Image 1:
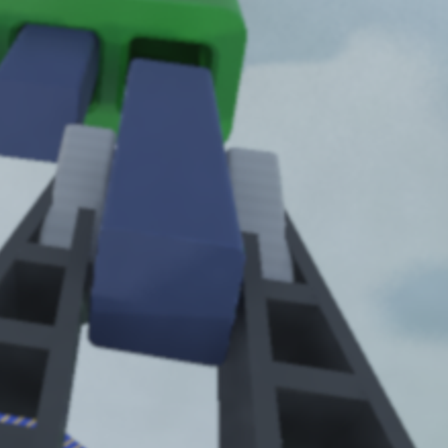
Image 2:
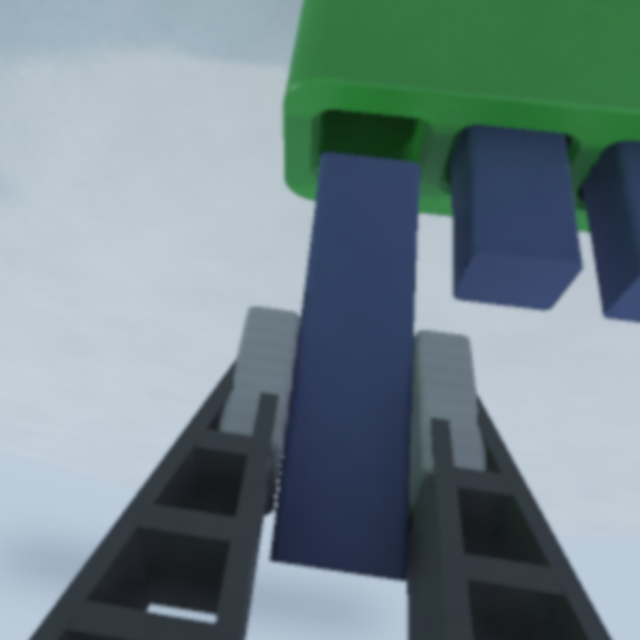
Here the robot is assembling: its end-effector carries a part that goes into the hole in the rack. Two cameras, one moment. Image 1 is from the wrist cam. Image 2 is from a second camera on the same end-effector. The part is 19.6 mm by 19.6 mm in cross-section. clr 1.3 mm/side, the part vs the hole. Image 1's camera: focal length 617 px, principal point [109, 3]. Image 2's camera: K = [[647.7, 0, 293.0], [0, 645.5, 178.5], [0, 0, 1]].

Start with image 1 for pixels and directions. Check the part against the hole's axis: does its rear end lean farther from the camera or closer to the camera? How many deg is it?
Closer, 5°
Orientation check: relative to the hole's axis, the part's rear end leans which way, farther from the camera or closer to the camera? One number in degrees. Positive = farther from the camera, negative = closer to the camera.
-5
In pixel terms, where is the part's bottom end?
[166, 101]
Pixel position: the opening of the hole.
[166, 81]
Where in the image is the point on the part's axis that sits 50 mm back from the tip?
[164, 217]
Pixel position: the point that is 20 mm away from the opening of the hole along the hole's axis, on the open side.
[165, 120]
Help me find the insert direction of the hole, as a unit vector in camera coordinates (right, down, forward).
[0.10, -0.32, 0.94]
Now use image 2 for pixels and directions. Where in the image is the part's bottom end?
[365, 182]
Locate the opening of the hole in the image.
[368, 152]
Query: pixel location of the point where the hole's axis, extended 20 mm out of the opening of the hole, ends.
[362, 230]
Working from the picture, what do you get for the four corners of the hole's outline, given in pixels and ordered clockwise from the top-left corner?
[319, 112], [429, 123], [412, 187], [315, 176]
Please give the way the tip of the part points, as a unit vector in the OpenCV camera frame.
[0.13, -0.85, 0.51]
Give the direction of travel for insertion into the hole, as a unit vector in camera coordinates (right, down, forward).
[0.13, -0.80, 0.58]
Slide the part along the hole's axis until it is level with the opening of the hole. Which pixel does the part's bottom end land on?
[368, 149]
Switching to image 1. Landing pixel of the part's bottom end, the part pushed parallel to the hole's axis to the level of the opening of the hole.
[166, 84]
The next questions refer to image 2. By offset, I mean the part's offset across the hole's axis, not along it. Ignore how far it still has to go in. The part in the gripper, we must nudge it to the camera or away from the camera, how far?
Away from the camera, 1 mm.
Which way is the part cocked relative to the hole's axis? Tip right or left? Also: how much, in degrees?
0°
